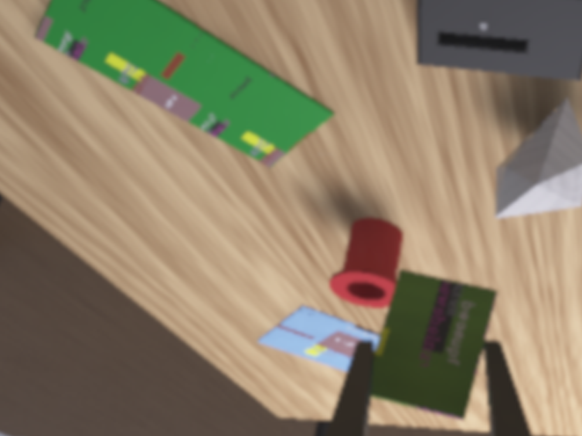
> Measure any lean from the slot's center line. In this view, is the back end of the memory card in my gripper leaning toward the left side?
Yes
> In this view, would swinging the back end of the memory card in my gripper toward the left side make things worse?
Yes
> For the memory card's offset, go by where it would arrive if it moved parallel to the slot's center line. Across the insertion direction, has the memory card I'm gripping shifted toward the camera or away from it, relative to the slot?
It has shifted away from the camera.
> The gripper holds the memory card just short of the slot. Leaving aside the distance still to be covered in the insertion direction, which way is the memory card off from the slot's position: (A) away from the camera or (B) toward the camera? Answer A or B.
A
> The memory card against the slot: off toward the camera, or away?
away
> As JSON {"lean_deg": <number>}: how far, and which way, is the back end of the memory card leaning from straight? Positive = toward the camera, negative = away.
{"lean_deg": -16.5}
